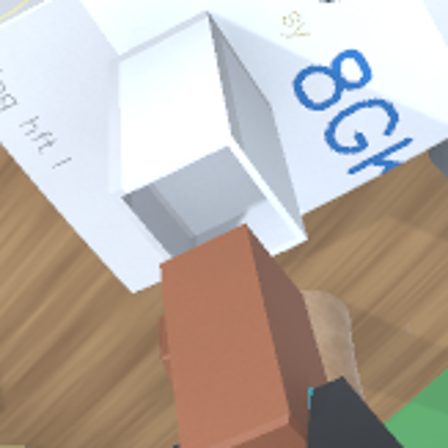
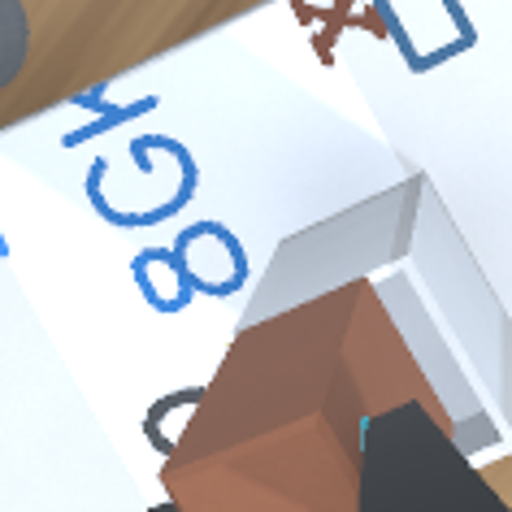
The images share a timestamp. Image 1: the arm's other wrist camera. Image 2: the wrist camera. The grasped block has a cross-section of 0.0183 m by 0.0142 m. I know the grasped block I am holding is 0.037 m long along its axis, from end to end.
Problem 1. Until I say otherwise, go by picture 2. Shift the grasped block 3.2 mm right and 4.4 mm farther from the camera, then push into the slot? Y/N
Yes. It's already straight, so go ahead.

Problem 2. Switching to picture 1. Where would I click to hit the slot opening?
(211, 219)

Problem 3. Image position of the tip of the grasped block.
(232, 277)

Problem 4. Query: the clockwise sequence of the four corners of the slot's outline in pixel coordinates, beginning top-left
(120, 196), (227, 145), (297, 238), (196, 285)

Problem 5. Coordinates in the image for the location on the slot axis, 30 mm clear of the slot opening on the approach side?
(234, 364)

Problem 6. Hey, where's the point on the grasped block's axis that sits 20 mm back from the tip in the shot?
(252, 375)

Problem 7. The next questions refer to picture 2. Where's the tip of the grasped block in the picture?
(346, 377)

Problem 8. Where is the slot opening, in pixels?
(375, 393)

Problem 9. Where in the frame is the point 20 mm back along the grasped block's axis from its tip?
(321, 456)

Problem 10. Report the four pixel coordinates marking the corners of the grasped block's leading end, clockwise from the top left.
(248, 332), (363, 281), (444, 418), (329, 467)

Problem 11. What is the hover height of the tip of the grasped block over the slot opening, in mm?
8.2

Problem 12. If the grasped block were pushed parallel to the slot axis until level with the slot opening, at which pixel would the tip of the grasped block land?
(353, 350)

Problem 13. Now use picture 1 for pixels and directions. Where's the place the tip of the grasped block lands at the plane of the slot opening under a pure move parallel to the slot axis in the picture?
(226, 241)
